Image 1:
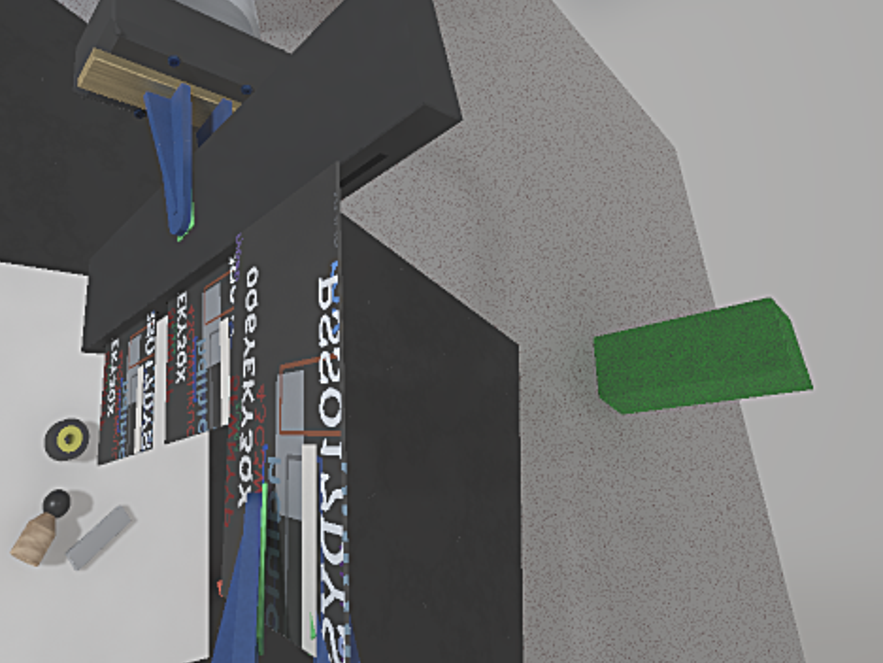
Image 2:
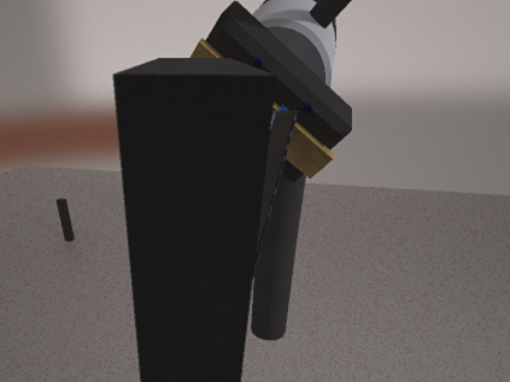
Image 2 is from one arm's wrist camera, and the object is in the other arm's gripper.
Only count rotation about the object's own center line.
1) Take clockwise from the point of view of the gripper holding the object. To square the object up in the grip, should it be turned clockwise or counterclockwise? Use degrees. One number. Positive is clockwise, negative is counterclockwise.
-26
